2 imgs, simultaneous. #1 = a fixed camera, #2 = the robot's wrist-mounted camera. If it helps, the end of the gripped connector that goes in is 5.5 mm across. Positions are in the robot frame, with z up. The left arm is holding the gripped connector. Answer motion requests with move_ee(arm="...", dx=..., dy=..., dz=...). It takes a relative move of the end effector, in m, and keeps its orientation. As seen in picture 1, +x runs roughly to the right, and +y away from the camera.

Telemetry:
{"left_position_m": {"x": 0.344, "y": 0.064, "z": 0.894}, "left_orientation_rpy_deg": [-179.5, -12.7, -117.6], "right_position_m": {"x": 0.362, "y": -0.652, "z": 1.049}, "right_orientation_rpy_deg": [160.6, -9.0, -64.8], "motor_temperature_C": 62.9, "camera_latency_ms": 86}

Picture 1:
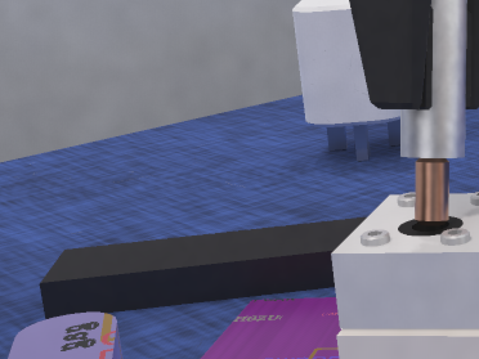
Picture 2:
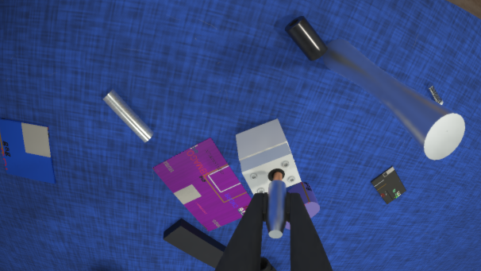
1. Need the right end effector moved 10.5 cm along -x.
move_ee(arm="right", dx=-0.105, dy=0.000, dz=0.000)
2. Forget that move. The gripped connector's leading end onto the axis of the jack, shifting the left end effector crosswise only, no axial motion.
move_ee(arm="left", dx=0.000, dy=0.001, dz=0.000)
